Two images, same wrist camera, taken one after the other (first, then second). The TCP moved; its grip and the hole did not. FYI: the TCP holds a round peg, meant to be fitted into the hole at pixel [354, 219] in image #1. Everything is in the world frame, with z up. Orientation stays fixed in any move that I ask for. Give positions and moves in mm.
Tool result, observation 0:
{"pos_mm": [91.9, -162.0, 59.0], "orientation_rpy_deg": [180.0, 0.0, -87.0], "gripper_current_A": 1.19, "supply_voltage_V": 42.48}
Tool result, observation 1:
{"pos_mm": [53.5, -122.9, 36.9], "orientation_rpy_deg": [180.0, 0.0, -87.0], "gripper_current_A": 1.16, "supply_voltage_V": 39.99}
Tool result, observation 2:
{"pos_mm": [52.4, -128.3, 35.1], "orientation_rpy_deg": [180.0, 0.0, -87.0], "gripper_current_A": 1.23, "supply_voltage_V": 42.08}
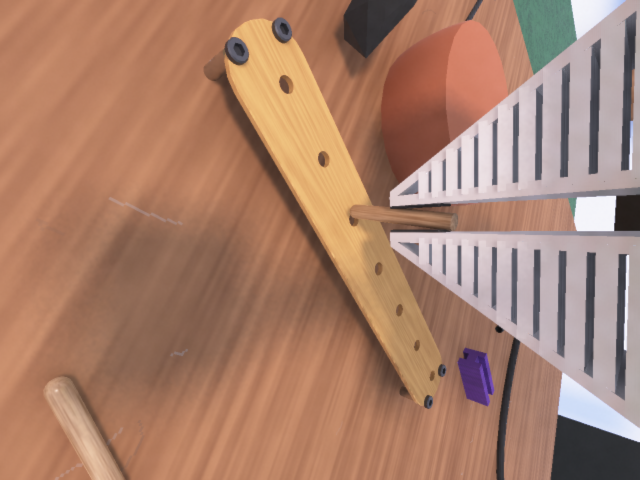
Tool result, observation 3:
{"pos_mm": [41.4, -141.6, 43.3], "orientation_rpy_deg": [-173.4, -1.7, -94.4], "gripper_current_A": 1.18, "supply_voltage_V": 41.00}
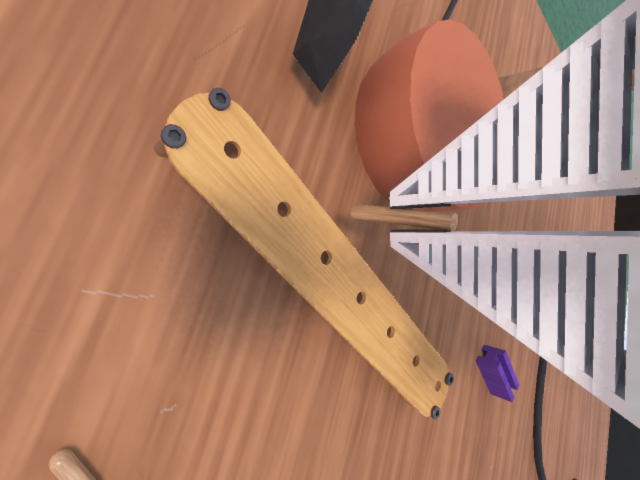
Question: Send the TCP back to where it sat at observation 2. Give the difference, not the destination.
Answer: [11.0, 13.3, -8.2]
